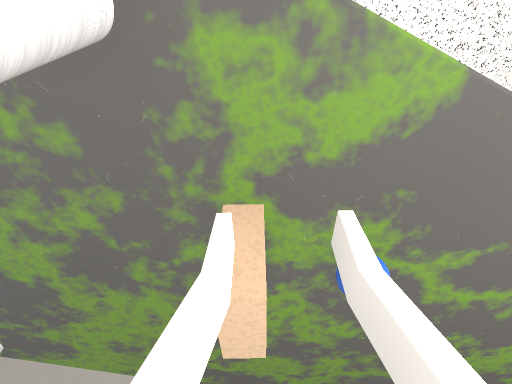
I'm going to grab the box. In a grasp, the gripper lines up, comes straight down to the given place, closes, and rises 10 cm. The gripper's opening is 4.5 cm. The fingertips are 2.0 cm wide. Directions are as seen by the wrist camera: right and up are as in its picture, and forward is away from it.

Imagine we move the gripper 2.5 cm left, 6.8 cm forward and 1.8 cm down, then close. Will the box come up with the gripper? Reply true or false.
true

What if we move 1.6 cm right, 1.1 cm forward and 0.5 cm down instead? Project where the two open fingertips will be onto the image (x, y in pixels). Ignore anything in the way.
(268, 237) and (361, 235)

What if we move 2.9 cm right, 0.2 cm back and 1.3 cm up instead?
(299, 201) and (402, 199)

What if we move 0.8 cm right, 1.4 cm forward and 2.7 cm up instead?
(252, 171) and (343, 169)

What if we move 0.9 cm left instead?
(212, 229) and (313, 227)

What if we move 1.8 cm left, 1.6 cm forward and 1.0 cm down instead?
(199, 244) and (289, 242)

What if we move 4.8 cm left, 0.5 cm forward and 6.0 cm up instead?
(130, 99) and (227, 97)
